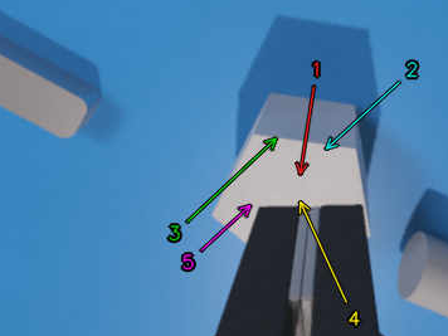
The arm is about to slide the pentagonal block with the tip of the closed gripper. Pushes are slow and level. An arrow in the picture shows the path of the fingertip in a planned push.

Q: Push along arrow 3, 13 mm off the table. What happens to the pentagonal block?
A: It slides, and turns clockwise by about 40° (seen from above).
